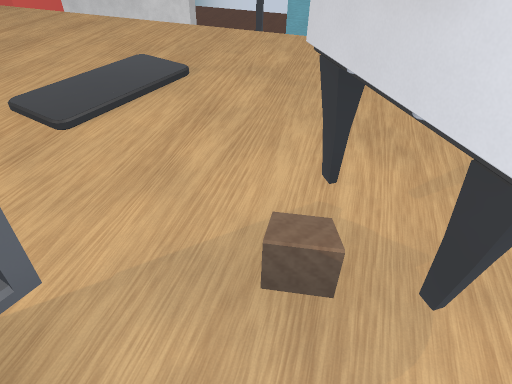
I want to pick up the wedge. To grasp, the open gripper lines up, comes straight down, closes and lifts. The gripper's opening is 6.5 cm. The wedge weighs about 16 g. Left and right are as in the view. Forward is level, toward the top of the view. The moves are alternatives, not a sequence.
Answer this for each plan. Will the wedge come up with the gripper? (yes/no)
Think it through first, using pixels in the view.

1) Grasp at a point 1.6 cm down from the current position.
Open fingertips: (327, 208) and (409, 319)
Their height above the table: 1.7 cm
Way in: clear.
Between the pads: nothing. They close 0.1 cm to the side of it.
Answer: no

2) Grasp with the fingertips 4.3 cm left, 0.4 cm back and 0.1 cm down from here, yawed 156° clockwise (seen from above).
Open fingertips: (216, 197) and (331, 286)
Their height above the table: 3.2 cm
Way in: clear.
Between the pads: nothing. They close 0.3 cm short of it.
Answer: no
